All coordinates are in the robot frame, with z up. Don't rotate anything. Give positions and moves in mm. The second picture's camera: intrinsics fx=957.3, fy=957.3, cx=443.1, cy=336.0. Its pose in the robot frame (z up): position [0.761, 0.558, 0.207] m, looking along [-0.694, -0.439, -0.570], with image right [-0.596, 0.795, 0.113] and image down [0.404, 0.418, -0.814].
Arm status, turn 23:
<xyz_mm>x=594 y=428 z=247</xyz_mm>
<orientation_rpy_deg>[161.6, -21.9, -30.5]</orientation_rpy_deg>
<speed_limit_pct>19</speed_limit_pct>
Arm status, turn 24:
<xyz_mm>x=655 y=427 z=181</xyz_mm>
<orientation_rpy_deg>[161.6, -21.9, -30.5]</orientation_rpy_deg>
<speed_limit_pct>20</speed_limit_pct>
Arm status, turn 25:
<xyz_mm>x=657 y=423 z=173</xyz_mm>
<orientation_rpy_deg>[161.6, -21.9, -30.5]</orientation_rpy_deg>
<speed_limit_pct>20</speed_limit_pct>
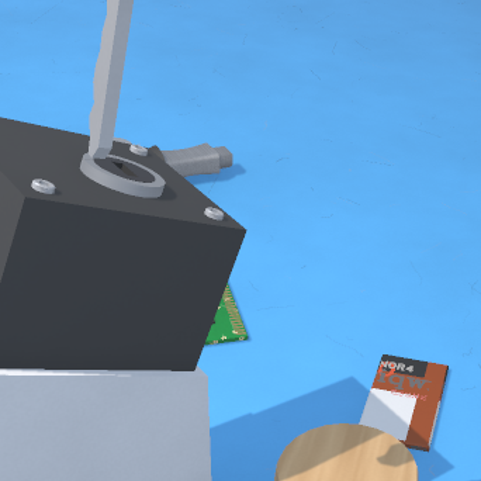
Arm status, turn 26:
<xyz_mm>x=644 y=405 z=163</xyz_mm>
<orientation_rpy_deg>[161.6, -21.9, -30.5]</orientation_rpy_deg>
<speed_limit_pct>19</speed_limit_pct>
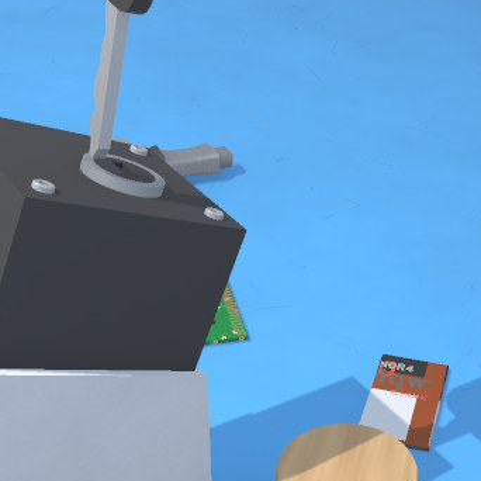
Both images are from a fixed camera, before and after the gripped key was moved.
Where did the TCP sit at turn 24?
x=655 y=427 z=181
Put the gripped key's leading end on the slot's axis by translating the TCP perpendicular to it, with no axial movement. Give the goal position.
x=635 y=403 z=159
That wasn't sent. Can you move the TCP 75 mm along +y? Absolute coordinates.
x=644 y=480 z=163
